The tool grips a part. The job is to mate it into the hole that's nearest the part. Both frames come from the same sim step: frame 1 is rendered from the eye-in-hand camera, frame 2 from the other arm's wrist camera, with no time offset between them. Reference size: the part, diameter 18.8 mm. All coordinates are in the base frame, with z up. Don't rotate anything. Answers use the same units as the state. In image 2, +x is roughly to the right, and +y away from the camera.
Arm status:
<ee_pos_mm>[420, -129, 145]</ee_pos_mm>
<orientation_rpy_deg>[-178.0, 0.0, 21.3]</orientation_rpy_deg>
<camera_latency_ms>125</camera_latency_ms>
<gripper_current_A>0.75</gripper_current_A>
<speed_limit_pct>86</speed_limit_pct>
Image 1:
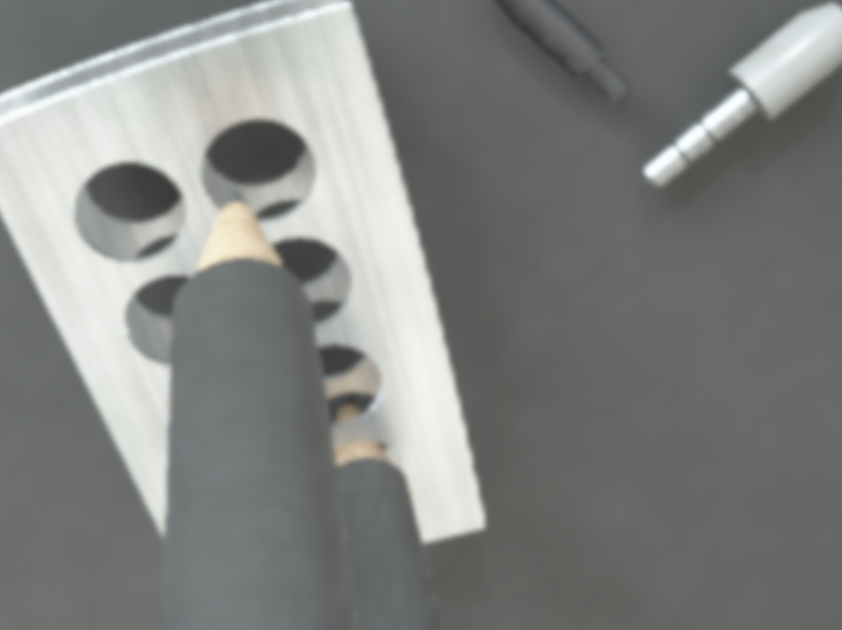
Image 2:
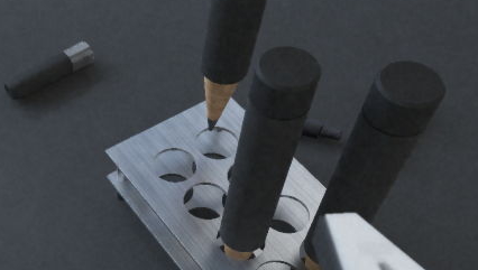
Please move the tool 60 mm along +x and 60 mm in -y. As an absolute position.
[480, -189, 145]
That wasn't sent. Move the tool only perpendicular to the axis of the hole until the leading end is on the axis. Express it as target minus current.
[4, 1, 0]
